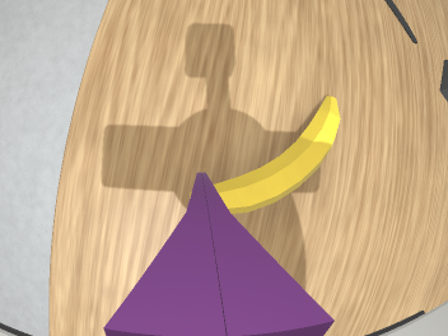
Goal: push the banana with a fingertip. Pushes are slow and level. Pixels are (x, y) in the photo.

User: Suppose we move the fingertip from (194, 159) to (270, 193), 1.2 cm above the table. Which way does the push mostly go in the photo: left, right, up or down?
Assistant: right

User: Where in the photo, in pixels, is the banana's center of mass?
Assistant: (285, 165)

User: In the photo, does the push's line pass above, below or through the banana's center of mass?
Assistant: Below it

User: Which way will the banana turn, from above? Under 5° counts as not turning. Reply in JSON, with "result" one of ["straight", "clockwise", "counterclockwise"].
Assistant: {"result": "counterclockwise"}
